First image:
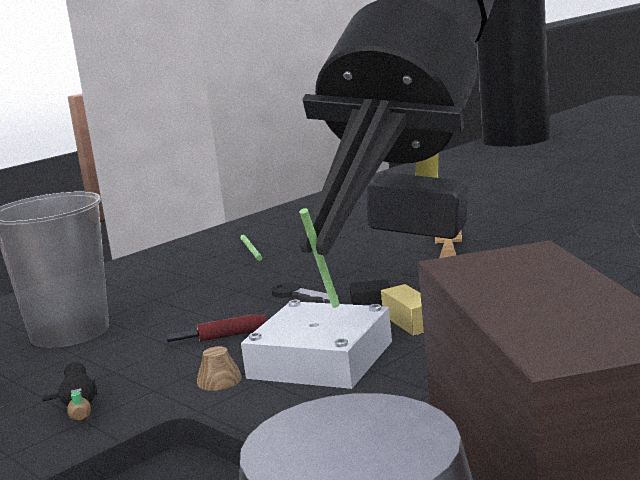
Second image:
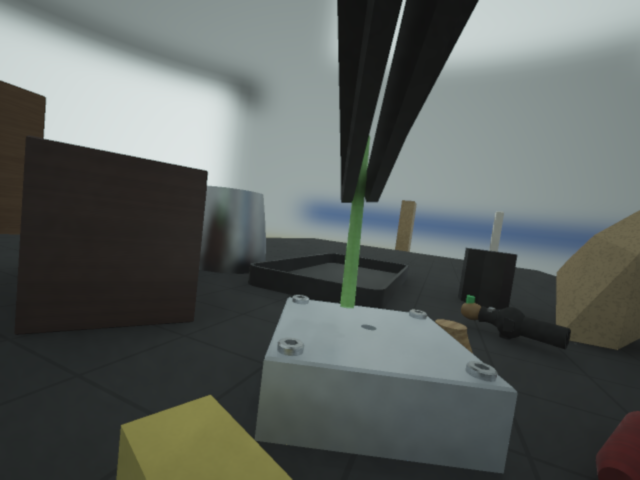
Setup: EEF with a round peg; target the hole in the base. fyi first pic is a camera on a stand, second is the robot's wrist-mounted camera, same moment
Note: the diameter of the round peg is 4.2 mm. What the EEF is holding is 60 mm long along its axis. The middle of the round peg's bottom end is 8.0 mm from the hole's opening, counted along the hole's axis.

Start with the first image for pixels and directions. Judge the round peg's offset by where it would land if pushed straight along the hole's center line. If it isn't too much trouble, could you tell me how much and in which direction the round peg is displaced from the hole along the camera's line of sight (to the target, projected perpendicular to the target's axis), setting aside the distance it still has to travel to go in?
3.9 mm away from the camera
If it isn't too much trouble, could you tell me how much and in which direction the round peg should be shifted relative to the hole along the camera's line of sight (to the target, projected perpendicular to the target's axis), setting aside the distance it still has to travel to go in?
3.9 mm toward the camera
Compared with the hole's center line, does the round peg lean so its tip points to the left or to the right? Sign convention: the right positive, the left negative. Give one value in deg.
9.9
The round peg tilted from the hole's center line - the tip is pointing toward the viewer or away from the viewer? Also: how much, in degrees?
18.4° away
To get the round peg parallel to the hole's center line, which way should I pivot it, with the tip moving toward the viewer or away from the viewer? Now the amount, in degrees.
18.4° toward
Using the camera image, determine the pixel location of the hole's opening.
(314, 325)
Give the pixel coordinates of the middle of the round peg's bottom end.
(335, 305)
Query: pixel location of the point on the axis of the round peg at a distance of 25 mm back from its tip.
(322, 267)
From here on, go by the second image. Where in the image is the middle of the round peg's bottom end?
(347, 307)
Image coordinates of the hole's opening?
(368, 327)
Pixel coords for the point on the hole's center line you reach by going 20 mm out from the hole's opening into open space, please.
(377, 267)
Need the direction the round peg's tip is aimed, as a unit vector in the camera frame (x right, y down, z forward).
[-0.14, 0.95, -0.29]
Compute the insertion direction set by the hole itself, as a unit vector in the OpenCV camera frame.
[-0.12, 0.99, 0.07]
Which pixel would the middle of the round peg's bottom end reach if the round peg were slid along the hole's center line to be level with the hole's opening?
(343, 333)
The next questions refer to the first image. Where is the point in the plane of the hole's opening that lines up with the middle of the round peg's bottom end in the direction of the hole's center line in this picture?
(337, 319)
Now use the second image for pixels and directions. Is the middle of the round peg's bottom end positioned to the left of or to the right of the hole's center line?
left
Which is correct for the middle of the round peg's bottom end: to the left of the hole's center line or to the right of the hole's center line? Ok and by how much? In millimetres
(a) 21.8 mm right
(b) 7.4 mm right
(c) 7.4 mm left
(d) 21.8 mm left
c
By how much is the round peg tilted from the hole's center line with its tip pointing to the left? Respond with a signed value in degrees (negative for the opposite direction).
-2.6
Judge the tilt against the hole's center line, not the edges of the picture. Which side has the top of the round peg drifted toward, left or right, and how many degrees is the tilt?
Left, 2.6°
